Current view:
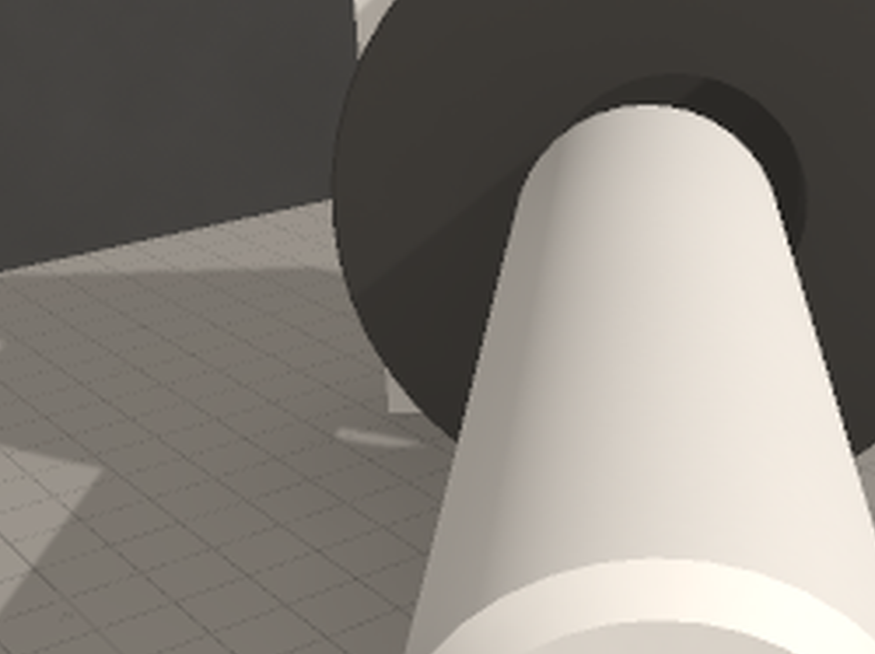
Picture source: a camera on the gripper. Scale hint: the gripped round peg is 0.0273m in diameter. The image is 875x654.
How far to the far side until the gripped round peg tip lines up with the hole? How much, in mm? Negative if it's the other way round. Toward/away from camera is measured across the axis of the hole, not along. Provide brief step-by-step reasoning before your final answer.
Leading end at (646, 229), hole at (673, 206)
Gap along the axis ≈ 0.2 mm
Pushed straight in, it lands at (646, 229)
Its miss has a component of 21.4 px to the far side
Scale that way ≈ 9.25 px/mm
Offset = 21.4 / 9.25 = 2.3 mm
Answer: -2.3

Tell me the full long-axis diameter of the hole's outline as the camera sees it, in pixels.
267 px

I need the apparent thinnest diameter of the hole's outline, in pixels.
256 px

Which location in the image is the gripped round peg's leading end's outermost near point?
(639, 120)

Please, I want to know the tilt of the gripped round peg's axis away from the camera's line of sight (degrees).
17 degrees
